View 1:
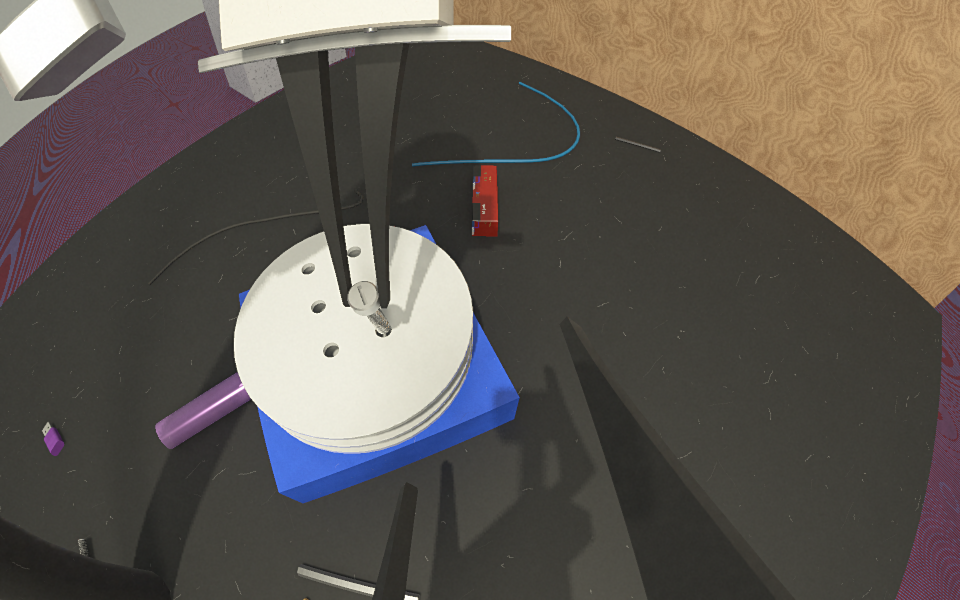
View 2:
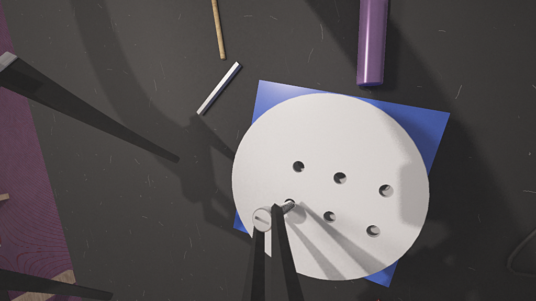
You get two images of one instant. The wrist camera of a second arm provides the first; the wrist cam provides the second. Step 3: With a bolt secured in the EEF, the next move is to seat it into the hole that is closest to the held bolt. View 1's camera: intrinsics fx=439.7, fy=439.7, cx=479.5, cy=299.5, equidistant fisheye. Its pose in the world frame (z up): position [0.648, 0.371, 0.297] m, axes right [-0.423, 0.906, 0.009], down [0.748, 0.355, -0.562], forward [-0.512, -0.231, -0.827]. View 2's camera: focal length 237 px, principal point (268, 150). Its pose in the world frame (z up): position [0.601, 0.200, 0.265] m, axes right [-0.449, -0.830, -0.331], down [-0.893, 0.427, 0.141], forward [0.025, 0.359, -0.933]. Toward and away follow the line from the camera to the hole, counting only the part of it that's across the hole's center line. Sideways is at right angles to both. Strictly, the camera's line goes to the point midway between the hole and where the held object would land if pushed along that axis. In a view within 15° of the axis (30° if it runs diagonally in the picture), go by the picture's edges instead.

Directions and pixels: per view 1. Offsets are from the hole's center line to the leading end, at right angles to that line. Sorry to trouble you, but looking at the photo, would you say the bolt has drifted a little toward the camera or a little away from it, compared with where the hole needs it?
away
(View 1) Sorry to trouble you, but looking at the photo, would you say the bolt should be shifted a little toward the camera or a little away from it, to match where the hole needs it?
toward
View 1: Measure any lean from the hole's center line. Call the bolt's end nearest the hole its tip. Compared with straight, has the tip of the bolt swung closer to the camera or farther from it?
farther
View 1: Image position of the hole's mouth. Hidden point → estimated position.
(383, 330)
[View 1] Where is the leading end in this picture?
(383, 327)
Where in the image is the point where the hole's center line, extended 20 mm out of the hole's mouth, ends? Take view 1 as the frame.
(376, 310)
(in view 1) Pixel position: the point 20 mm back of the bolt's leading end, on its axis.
(375, 315)
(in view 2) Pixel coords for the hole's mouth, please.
(289, 204)
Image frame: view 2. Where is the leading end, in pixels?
(290, 205)
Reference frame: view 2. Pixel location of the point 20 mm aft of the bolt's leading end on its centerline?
(280, 211)
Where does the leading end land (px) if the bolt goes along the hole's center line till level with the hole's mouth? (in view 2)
(290, 205)
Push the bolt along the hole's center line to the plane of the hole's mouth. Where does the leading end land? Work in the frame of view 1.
(383, 328)
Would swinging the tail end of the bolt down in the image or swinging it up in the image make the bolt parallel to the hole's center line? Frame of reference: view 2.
Down
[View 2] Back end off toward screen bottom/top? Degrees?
Toward screen top, 8°
